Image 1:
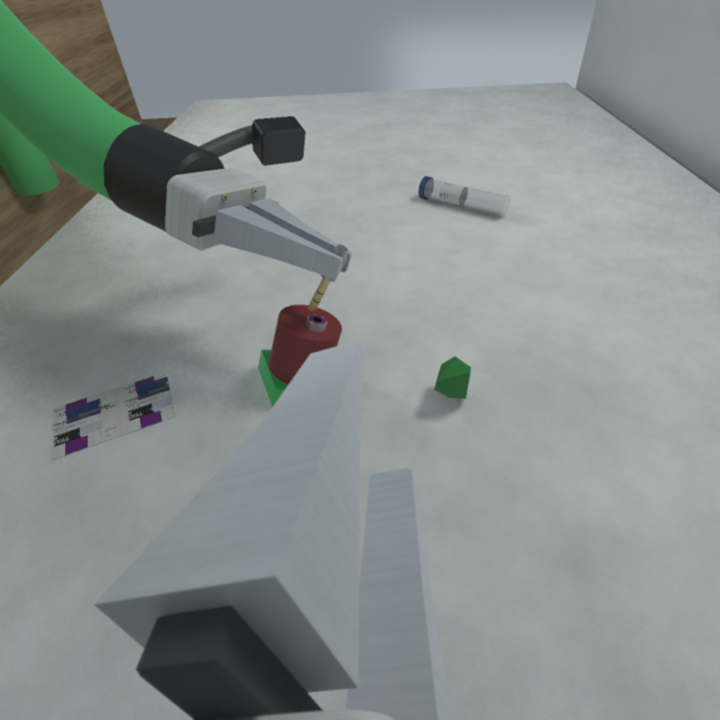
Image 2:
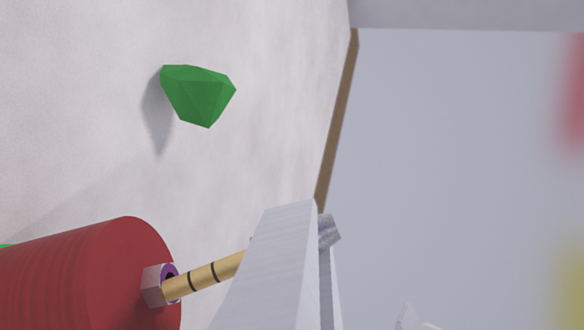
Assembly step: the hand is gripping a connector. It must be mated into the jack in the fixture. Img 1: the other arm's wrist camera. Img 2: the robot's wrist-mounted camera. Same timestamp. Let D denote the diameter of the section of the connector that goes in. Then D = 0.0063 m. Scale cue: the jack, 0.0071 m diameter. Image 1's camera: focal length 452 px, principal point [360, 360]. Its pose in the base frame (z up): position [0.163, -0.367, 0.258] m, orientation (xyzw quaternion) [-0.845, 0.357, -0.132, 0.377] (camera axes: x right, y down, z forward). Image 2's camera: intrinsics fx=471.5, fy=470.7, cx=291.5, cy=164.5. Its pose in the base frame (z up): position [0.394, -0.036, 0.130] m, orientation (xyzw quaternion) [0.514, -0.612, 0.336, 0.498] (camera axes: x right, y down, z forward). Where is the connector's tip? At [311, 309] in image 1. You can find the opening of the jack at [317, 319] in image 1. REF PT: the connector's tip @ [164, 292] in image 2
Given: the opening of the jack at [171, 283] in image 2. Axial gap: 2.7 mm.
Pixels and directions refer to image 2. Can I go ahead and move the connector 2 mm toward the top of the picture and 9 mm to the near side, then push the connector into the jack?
No. That move goes the wrong way. Tilt the connector's back end 8.6 degrees toward the bottom of the picture and 6.9 degrees to the near side, pivoting on its tip. Shift the connector 2 mm toward the top of the picture and 9 mm to the far side. Then slide it straight in.
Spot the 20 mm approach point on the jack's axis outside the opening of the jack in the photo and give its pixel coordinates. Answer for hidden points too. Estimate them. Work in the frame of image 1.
[323, 296]
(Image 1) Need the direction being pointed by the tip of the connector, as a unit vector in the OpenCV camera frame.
[-0.45, 0.70, 0.55]
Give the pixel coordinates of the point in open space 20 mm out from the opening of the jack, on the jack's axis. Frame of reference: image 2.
[228, 270]
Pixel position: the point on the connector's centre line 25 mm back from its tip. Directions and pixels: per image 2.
[242, 262]
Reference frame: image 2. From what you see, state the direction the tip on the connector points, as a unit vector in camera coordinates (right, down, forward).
[-0.93, 0.37, 0.08]
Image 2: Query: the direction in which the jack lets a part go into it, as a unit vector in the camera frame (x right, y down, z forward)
[-0.94, 0.25, 0.22]
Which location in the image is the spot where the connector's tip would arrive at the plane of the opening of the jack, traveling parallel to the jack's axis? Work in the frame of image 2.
[156, 293]
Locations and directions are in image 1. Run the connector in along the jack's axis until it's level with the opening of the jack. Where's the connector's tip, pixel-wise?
[310, 312]
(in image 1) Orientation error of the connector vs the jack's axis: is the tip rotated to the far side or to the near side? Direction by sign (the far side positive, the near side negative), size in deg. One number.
2.4
